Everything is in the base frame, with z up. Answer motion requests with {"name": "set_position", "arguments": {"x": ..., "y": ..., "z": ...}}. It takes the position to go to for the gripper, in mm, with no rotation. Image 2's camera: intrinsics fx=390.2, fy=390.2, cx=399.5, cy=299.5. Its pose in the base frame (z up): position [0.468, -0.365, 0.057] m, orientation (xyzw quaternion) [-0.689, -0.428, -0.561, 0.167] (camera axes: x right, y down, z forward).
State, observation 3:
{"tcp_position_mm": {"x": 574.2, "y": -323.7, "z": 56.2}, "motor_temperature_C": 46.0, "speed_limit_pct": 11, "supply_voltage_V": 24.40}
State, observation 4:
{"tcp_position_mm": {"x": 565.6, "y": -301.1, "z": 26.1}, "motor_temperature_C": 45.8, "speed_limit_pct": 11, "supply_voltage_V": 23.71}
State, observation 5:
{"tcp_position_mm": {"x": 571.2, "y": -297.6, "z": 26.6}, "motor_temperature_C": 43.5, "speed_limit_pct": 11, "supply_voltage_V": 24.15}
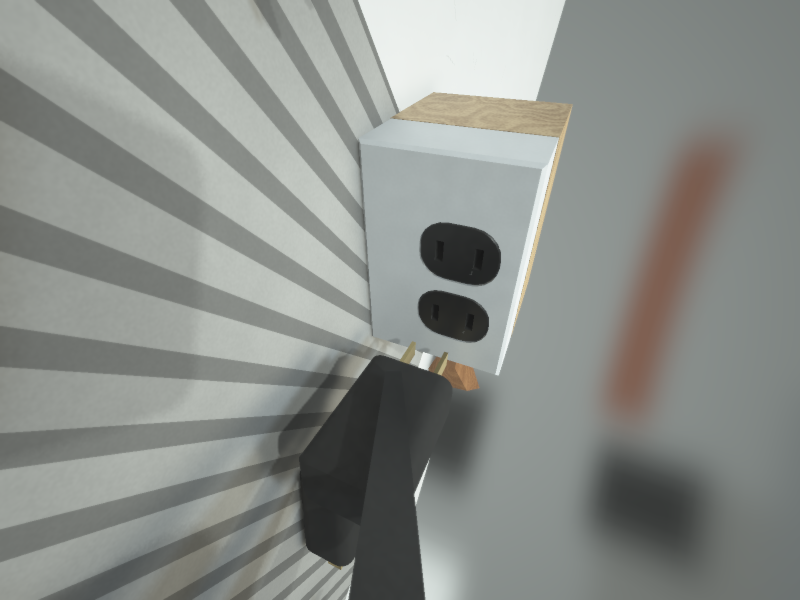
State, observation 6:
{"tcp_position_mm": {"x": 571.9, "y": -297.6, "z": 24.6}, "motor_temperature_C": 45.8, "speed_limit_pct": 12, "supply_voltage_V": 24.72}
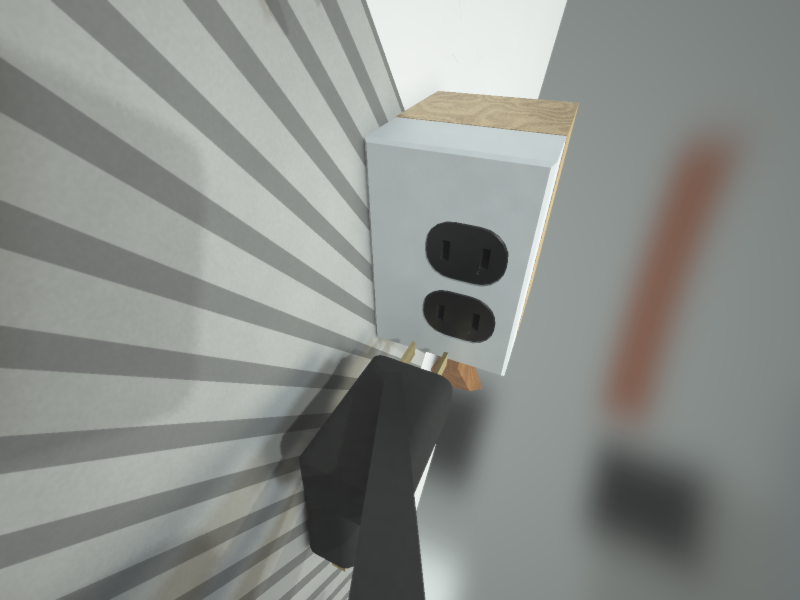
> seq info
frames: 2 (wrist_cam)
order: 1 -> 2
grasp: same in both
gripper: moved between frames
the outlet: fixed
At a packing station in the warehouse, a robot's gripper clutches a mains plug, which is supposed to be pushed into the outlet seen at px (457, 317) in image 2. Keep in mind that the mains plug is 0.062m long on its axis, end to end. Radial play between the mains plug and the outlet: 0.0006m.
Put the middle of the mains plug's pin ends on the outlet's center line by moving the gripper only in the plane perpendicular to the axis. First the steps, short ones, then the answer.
Now at {"x": 571.9, "y": -297.6, "z": 24.6}
Move by {"x": -16.2, "y": 0.0, "z": 7.8}
x: 571.9 - 16.2 = 555.7
y: -297.6 + 0.0 = -297.6
z: 24.6 + 7.8 = 32.4
=> {"name": "set_position", "arguments": {"x": 555.7, "y": -297.6, "z": 32.4}}

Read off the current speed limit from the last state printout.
12%

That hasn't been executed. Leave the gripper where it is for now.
{"name": "set_position", "arguments": {"x": 571.9, "y": -297.6, "z": 24.6}}

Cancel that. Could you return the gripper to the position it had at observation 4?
{"name": "set_position", "arguments": {"x": 565.6, "y": -301.1, "z": 26.1}}
